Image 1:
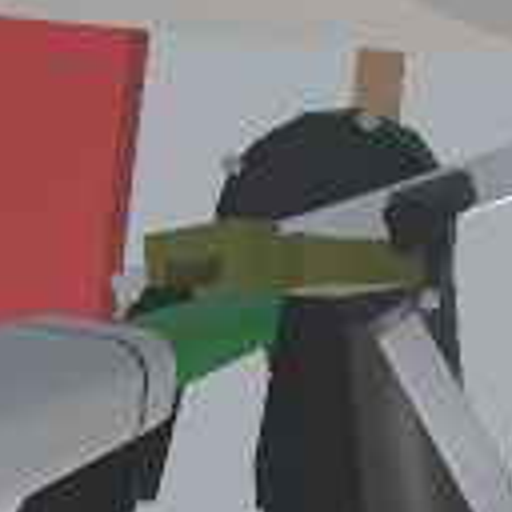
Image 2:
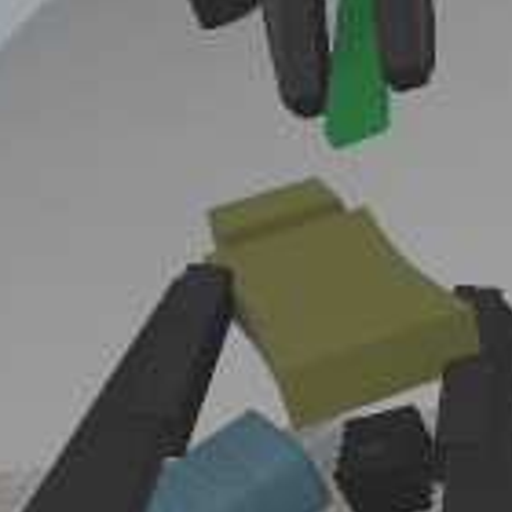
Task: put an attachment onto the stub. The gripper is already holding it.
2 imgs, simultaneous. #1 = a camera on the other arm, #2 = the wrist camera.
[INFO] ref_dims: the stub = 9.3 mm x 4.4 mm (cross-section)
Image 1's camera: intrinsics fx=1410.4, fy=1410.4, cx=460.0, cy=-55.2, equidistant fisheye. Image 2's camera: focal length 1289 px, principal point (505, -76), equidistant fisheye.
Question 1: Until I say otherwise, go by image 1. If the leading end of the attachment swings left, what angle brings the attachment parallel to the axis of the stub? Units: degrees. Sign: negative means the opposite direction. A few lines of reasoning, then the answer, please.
Leading end at (193, 270)
30 mm back along its center line: (314, 270)
If it were straight, that would be at (242, 260)
The difference has a component of 75.6 px right
At about 6.42 px/mm, that's 75.6 / 6.42 = 11.8 mm
Its rear end leans asin(11.8 / 30) = 23° that way, so its leading end points left
Answer: -23
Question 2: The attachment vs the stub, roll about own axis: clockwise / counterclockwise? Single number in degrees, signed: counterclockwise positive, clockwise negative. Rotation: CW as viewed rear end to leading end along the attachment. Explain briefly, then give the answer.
Across its leading end, its midline runs from (188, 226) to (198, 313)
Matched to the stub, that would run from (197, 226) to (188, 313)
So it's rolled about 15° clockwise
Answer: -15
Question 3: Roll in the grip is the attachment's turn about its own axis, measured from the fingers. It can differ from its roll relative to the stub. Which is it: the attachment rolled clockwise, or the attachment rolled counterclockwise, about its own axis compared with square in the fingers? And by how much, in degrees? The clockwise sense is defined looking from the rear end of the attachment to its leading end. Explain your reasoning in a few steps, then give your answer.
Across its leading end, its midline runs from (188, 226) to (198, 313)
Square in the fingers, that would run from (180, 228) to (205, 311)
So it's rolled about 13° counterclockwise
Answer: Counterclockwise, 13°
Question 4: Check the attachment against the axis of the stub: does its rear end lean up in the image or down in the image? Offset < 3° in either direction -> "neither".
neither
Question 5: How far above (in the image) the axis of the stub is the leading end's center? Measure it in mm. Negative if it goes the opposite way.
3.8
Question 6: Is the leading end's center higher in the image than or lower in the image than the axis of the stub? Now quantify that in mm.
Higher, 3.8 mm
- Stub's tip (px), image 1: (264, 310)
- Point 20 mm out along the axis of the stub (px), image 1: (295, 299)
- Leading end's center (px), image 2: (271, 230)
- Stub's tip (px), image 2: (356, 128)
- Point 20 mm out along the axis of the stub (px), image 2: (352, 196)
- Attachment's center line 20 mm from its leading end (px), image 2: (317, 286)
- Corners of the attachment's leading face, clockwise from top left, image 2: (204, 208), (320, 174), (336, 250), (223, 285)
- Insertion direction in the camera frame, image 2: [-0.08, -0.31, 0.95]
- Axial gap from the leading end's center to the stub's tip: 16.2 mm
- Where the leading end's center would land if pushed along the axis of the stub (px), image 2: (280, 173)
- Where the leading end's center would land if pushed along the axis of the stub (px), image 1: (159, 276)
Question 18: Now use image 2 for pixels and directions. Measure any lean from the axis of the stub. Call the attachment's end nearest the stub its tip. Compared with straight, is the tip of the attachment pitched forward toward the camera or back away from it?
The tip is pitched back away from the camera.
